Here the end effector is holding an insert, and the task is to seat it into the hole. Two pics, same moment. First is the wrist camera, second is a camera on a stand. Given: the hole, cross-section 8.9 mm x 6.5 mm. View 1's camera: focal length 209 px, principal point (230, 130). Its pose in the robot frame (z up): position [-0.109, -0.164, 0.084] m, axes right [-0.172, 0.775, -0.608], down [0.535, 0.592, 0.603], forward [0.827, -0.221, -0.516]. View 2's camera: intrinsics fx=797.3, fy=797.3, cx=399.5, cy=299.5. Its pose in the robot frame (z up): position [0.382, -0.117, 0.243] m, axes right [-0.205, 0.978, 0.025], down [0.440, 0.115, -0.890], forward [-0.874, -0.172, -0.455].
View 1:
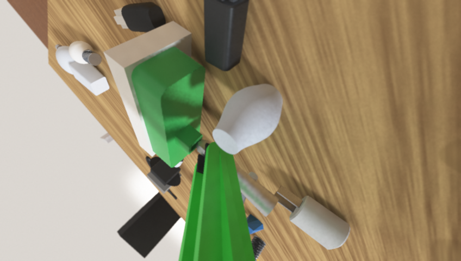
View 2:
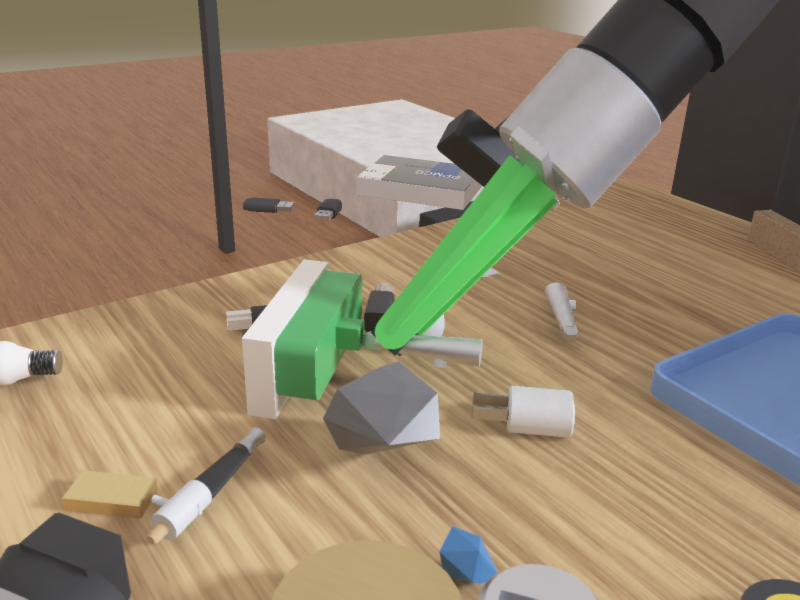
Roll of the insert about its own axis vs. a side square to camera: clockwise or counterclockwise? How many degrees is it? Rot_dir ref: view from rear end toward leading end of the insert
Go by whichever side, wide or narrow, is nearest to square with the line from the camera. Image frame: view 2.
Hard to tell from this view: probably between 5 degrees clockwise and 24 degrees counterclockwise. I'd look again from closer, or from another side.
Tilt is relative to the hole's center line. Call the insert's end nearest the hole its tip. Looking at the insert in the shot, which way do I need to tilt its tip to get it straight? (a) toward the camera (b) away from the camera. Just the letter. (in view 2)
a
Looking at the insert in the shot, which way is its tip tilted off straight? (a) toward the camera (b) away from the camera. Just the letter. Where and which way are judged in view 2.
b
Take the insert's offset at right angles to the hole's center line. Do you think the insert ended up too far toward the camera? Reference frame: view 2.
No
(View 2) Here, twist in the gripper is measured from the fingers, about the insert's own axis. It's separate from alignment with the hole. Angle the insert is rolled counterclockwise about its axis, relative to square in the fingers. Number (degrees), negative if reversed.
17
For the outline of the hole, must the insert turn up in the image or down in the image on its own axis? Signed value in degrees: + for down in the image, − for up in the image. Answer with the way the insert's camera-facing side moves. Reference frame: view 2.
14
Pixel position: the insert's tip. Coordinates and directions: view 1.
(199, 142)
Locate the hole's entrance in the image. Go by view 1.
(195, 145)
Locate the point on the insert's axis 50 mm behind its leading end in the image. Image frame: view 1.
(255, 192)
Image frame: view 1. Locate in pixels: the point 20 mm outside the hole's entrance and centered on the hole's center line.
(217, 163)
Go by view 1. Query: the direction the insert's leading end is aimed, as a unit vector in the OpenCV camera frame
[-0.75, -0.63, 0.21]
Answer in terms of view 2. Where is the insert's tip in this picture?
(363, 339)
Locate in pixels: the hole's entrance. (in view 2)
(361, 335)
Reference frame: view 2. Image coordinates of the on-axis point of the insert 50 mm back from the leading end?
(454, 350)
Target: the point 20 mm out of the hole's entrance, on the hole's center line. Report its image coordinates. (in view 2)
(398, 340)
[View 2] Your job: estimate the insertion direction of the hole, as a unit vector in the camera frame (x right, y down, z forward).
[-0.98, -0.12, 0.17]
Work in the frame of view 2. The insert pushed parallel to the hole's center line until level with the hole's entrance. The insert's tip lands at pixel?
(362, 339)
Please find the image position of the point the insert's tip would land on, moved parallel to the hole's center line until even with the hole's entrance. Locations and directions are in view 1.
(198, 142)
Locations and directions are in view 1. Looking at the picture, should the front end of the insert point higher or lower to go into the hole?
lower
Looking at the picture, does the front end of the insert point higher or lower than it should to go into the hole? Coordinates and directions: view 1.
higher
